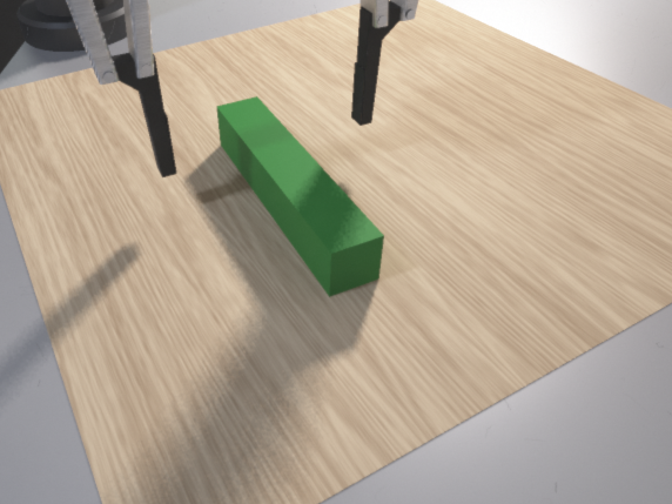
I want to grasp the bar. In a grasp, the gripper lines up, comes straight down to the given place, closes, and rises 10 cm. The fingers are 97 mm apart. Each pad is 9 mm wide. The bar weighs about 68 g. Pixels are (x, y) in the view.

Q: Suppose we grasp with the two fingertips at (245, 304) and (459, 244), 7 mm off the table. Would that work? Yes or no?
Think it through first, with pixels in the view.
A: Way in: clear.
The fingers overlap it by 17 mm from their tips.
Width at the pads: 23 mm
Once gripped, the pads press on it head-on.
Weight: about 68 g
Center of mass: (288, 182), 63 mm horizontally from the middle of where it's gripped
The pads can hold that.
Answer: Yes
